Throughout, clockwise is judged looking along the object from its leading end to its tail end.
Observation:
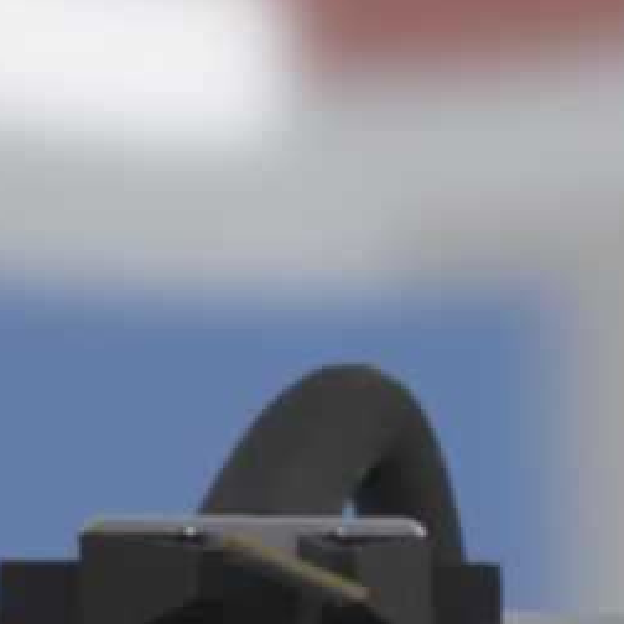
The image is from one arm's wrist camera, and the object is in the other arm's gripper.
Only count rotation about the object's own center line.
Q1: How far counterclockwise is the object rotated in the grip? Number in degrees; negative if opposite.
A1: -23
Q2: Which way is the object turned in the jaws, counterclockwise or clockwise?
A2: Clockwise
